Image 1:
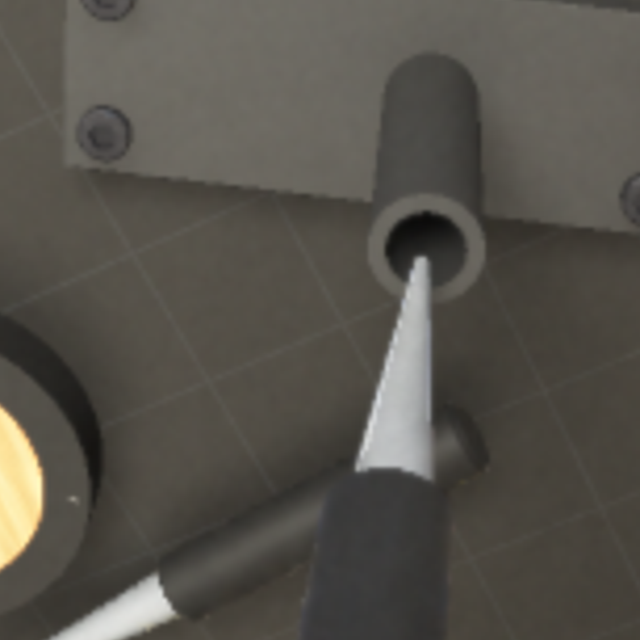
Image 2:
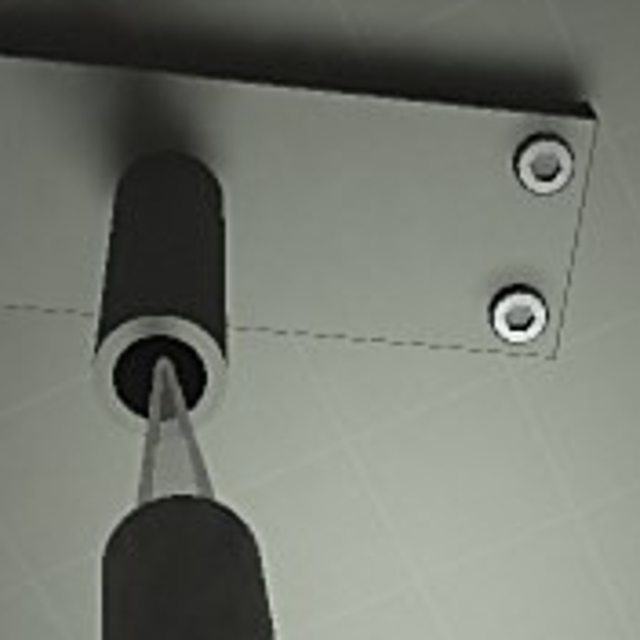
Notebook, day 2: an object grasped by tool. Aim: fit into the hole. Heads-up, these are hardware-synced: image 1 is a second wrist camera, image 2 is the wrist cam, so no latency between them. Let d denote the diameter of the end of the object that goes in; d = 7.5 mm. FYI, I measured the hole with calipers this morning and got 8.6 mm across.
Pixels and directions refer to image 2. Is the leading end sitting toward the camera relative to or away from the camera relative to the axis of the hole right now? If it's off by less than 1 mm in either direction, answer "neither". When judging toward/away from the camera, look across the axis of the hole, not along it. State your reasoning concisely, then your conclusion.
Image 2: leading end at (164, 365), hole at (159, 378)
Image 1: leading end at (422, 262), hole at (426, 250)
Let g be the gap along the axis, d the offset away from image 2's camera, and s the offset to the right in image 2
s ≈ 0.3 mm
In image 2 it looks -1.1 mm out along the axis: 0.4 g + 0.92 d = -1.1
In image 1 it looks 1.3 mm out along the axis: 0.39 g - 0.92 d - 0.04 s = 1.3
Solving: g = 0.3 mm, d = -1.3 mm
So: toward

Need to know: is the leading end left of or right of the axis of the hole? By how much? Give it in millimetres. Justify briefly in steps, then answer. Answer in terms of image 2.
Leading end at (164, 365), hole at (159, 378)
Gap along the axis ≈ 0.2 mm
Pushed straight in, it lands at (164, 365)
Its miss has a component of 3.4 px right
Scale that way ≈ 11.05 px/mm
Offset = 3.4 / 11.05 = 0.3 mm
So: right, 0.3 mm

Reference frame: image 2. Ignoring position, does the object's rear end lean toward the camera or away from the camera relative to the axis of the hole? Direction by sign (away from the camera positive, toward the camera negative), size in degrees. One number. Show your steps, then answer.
If it were straight, the object would be seen about 23° from end-on
It's seen about 18° from end-on
Its rear end leans 23 - 18 = 5° toward the camera, so its leading end points away from the camera
So: -5

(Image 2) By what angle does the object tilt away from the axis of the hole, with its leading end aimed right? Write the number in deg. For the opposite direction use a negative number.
-2
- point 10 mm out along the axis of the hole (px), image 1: (425, 289)
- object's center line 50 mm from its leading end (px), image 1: (383, 555)
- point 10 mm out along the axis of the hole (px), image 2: (157, 424)
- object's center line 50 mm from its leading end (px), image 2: (184, 595)
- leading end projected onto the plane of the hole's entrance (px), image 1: (422, 261)

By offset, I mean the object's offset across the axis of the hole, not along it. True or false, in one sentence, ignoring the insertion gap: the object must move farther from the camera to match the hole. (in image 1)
False, it must not move farther from the camera.
